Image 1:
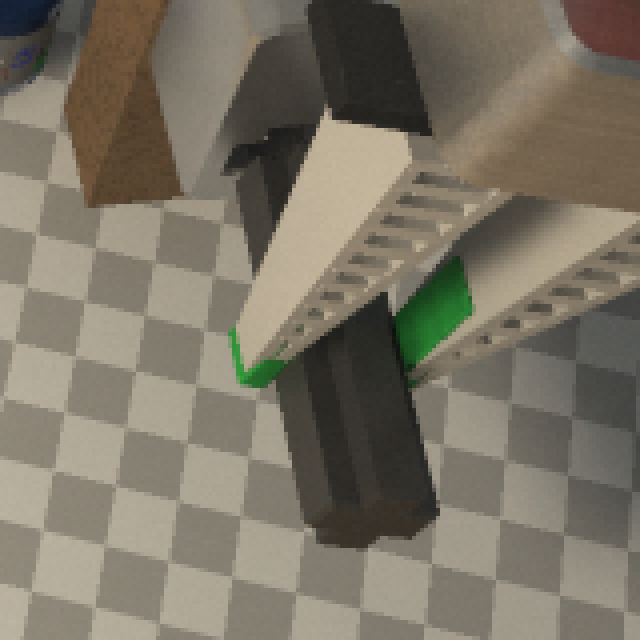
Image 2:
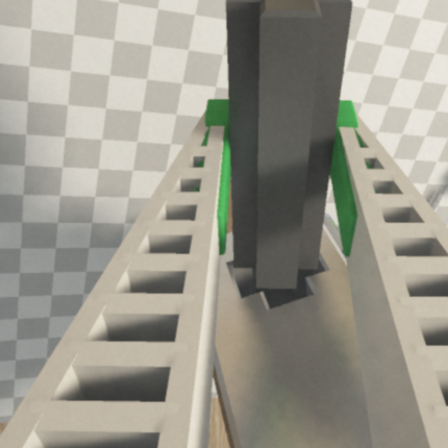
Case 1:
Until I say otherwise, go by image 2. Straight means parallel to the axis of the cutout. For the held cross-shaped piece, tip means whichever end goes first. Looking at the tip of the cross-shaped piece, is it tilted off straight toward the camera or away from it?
Away
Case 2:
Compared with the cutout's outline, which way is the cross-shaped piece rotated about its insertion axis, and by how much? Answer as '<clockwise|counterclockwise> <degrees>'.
clockwise 17
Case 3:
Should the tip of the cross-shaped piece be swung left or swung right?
It should be swung right.
